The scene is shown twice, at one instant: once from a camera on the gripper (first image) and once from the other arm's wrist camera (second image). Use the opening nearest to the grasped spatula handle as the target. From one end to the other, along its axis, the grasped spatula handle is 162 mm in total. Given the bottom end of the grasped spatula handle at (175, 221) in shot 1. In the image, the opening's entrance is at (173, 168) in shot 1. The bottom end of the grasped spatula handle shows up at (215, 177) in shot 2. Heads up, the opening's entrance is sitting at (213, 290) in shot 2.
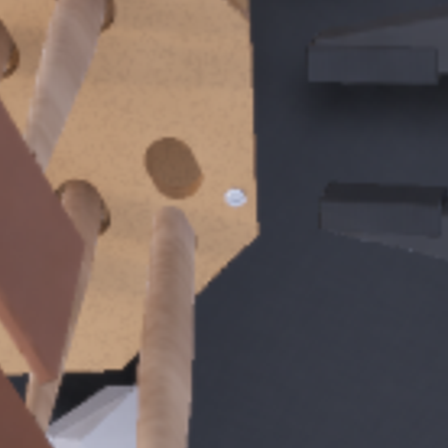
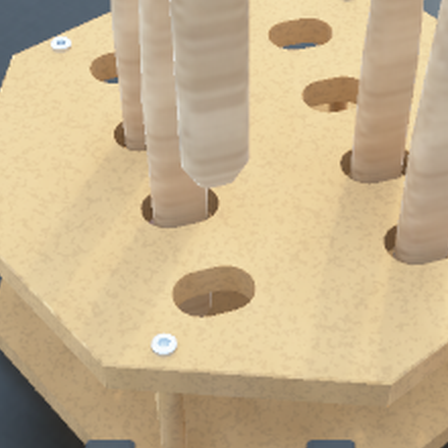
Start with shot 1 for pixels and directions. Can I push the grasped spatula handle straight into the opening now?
Yes. It's lined up and straight, so slide it straight in.
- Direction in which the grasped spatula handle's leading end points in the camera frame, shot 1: [-0.01, -0.52, 0.85]
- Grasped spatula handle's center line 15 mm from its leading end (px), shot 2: (213, 104)
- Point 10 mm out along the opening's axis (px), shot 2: (212, 253)
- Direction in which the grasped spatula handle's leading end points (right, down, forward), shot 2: [-0.02, 0.64, 0.77]
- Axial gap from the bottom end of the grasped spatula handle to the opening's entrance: 30 mm
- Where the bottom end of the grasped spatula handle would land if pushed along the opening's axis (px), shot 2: (219, 296)
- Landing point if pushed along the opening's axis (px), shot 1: (179, 163)
